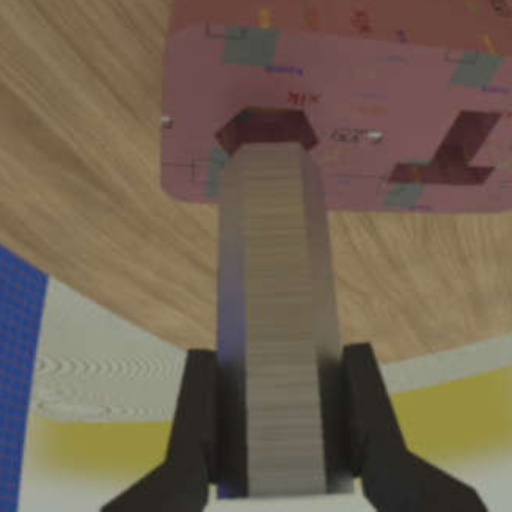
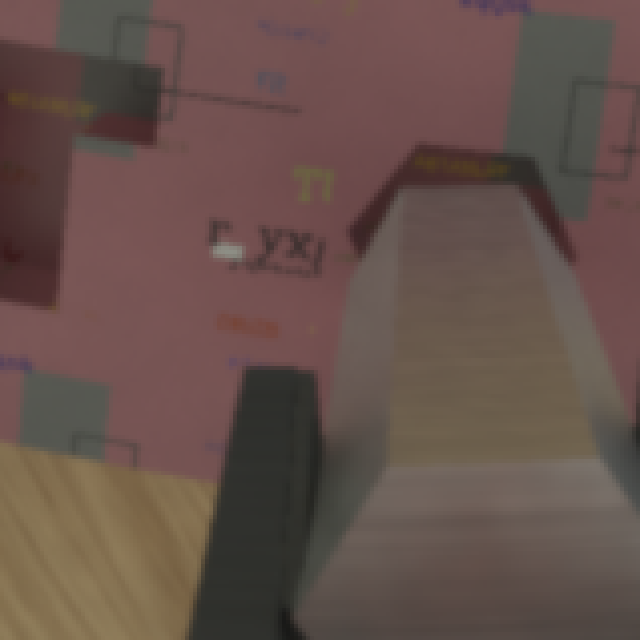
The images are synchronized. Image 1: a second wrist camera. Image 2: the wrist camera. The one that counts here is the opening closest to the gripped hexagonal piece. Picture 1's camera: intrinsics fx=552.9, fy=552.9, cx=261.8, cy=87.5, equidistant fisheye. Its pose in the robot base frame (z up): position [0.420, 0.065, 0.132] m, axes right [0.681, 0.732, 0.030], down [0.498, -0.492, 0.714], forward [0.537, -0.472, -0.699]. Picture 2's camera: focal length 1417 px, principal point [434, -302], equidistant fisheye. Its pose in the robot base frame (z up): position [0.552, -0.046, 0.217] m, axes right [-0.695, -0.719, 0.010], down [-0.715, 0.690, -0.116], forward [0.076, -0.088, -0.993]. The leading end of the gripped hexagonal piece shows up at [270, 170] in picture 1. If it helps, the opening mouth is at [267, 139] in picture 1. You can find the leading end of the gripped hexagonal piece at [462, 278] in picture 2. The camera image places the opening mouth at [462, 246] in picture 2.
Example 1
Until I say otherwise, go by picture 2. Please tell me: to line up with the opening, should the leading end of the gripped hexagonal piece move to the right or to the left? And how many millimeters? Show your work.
Tip at [462, 278], opening at [462, 246]
Gap along the axis ≈ 11.8 mm
Pushed straight in, it lands at [459, 253]
Its miss has a component of 3.9 px to the left
Scale that way ≈ 7.63 px/mm
Offset = 3.9 / 7.63 = 0.5 mm
Answer: 0.5 mm right

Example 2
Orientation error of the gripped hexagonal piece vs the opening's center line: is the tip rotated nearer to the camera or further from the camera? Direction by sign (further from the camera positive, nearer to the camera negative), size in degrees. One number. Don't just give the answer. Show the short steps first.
If it were straight, the gripped hexagonal piece would be seen about 17° from end-on
It's seen about 17° from end-on
Its back end leans 17 - 17 = 0°
Answer: 0

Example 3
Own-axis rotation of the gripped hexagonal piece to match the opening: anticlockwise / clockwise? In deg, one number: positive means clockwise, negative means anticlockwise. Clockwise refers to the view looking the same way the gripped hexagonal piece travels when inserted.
9

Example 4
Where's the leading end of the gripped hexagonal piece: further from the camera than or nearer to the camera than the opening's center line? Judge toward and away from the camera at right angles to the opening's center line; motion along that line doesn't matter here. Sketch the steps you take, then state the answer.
Picture 2: tip at [462, 278], opening at [462, 246]
Picture 1: tip at [270, 170], opening at [267, 139]
Let g be the gap along the axis, d the offset away from picture 2's camera, and s the offset to the right in picture 2
s ≈ -0.5 mm
In picture 2 it looks 4.1 mm out along the axis: 0.27 g + 0.96 d = 4.1
In picture 1 it looks 8.5 mm out along the axis: 0.78 g - 0.63 d + 0.03 s = 8.5
Solving: g = 11.7 mm, d = 1.0 mm
Answer: further
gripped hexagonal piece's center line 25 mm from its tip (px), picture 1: [274, 253]
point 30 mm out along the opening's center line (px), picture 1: [271, 231]
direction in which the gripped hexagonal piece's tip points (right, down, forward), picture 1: [-0.03, -0.71, 0.70]
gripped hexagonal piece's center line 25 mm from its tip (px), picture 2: [468, 344]
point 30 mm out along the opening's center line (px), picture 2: [470, 316]
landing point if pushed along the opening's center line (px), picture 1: [268, 136]
